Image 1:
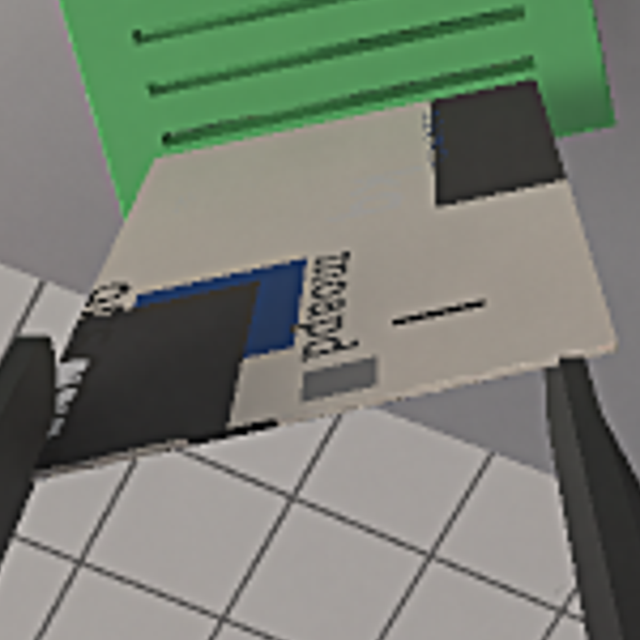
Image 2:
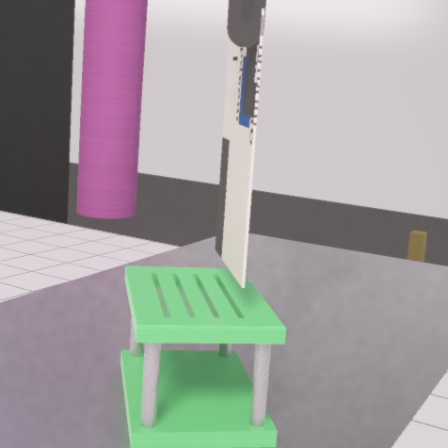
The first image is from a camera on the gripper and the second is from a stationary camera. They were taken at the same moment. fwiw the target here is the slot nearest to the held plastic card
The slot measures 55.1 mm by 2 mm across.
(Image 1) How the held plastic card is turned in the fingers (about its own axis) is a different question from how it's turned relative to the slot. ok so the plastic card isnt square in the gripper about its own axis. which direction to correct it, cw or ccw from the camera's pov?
cw

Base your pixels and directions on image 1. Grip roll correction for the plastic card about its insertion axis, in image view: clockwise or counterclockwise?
clockwise
